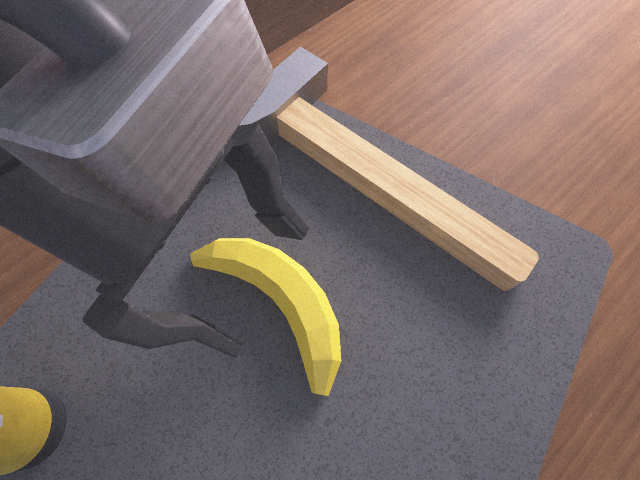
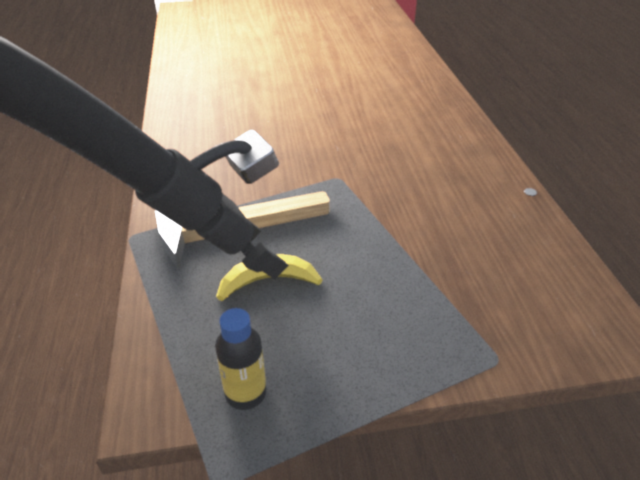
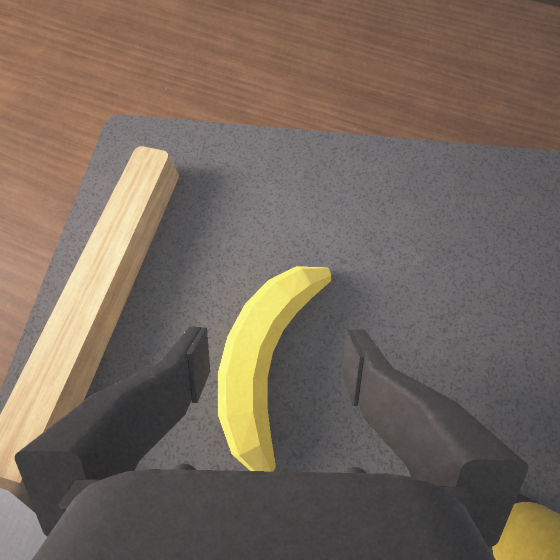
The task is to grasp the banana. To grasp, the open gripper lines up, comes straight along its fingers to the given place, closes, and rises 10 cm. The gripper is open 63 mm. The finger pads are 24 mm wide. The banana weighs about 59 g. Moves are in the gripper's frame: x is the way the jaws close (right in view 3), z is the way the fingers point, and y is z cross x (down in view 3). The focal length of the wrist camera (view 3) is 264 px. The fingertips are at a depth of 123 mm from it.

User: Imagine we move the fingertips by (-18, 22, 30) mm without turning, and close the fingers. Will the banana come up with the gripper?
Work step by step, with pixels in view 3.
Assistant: Open fingertips: (194, 352) and (299, 354)
Their height above the table: 15 mm
Way in: clear.
The fingers overlap it by 21 mm from their tips.
Width at the pads: 30 mm
Once gripped, the pads press on it about 10° from head-on.
Weight: about 59 g
Center of mass: (262, 348)
The pads can hold that.
Answer: Yes.

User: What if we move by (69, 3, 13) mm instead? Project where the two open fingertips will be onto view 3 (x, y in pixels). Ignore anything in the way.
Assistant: (349, 343) and (470, 345)

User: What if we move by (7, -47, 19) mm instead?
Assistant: (226, 243) and (356, 245)

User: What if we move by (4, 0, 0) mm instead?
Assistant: (217, 349) and (352, 352)

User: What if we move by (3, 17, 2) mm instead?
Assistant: (218, 376) and (346, 378)
